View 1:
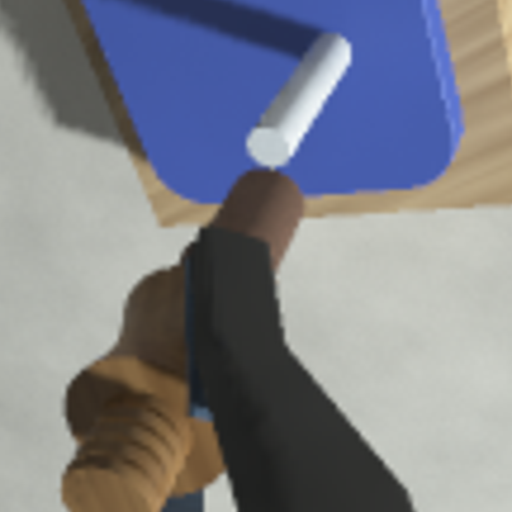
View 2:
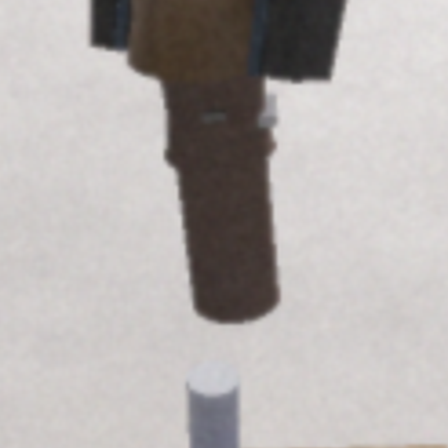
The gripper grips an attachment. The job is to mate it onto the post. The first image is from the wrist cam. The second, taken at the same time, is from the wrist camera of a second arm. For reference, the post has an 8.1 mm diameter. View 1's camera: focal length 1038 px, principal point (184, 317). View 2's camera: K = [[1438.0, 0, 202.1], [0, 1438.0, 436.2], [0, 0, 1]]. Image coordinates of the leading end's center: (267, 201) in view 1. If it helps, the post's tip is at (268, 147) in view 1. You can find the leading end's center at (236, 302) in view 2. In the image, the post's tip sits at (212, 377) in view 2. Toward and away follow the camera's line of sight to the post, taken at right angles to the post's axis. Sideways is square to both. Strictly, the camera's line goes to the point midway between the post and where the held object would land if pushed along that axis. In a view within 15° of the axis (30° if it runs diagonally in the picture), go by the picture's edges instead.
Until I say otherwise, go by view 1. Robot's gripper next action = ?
Tilt the attachment's rear end 8 degrees away from the viewer, pivoting on its leading end. Shift the attachment 4.9 mm to the left. Then push it straight on.
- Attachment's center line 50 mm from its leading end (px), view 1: (171, 380)
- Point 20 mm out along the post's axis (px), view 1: (226, 211)
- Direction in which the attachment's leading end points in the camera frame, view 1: [0.32, -0.56, 0.76]
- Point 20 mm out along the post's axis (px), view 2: (210, 271)
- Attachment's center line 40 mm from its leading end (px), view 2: (208, 42)
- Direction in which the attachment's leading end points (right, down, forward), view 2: [0.11, 0.81, 0.58]
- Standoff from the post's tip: 11.8 mm
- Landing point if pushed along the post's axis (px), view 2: (237, 363)
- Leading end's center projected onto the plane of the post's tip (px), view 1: (290, 164)
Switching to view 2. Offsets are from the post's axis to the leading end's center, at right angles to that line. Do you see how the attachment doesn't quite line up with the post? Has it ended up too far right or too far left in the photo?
It's ended up too far right.
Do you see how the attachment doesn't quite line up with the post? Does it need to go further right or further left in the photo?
It needs to go further left.
